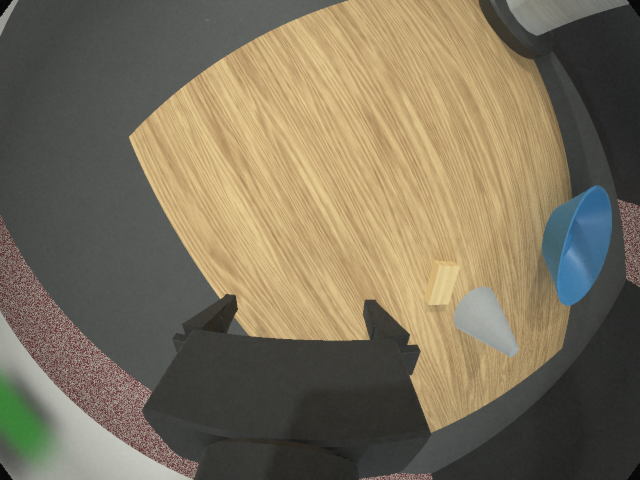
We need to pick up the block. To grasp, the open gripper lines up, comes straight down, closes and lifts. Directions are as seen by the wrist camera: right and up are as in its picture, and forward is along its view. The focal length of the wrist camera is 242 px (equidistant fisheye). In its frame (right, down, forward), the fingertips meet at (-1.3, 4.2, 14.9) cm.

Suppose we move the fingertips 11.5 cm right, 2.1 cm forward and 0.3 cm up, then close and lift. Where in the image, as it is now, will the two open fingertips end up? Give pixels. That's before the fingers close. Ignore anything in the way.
(402, 290) and (486, 286)

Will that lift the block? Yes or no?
No

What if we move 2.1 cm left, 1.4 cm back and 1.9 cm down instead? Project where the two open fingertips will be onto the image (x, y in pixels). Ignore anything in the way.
(202, 333) and (331, 344)

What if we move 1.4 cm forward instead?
(243, 297) and (359, 301)

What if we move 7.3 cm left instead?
(151, 294) and (250, 306)
